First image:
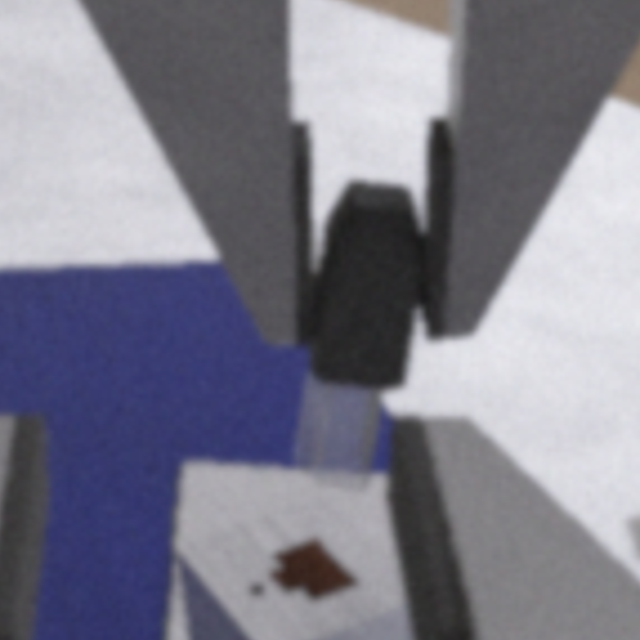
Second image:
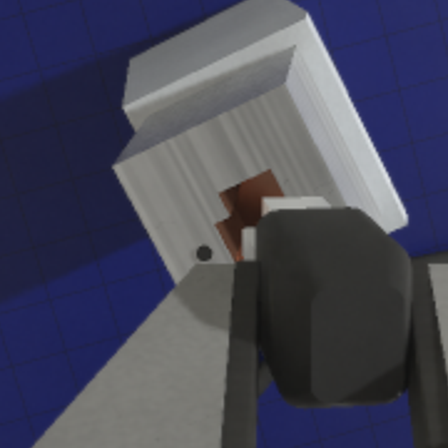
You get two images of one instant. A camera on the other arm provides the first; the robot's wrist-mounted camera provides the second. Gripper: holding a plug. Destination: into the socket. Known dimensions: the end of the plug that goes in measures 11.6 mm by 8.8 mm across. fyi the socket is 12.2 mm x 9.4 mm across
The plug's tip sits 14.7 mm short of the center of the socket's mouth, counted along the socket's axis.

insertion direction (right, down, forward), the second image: [0.05, -0.26, 0.96]
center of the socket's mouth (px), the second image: (266, 224)
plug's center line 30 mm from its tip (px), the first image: (372, 253)
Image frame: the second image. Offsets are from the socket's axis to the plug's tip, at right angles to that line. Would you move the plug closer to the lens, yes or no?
No
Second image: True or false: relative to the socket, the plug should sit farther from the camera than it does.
True
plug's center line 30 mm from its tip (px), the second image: (341, 320)
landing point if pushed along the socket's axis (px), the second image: (298, 210)
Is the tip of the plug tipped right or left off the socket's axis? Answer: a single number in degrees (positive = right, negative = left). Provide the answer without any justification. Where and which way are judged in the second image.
-10
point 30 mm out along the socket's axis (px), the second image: (245, 312)
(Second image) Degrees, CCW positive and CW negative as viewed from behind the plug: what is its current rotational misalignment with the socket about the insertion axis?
-26°
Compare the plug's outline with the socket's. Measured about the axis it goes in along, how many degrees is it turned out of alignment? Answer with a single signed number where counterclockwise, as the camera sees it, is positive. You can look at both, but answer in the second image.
-26 degrees
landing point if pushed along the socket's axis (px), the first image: (342, 558)
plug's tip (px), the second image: (292, 248)
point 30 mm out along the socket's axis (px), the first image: (301, 378)
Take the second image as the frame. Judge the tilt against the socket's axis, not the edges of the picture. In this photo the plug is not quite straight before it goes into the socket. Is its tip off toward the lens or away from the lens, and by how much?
Away from the lens, 8°
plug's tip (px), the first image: (337, 468)
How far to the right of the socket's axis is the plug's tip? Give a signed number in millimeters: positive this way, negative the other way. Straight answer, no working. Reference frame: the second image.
3.5
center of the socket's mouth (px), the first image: (314, 569)
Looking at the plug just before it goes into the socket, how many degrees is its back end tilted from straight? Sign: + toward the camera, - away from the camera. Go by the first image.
-6°
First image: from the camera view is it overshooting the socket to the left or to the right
to the right
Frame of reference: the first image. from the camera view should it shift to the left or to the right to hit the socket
to the left
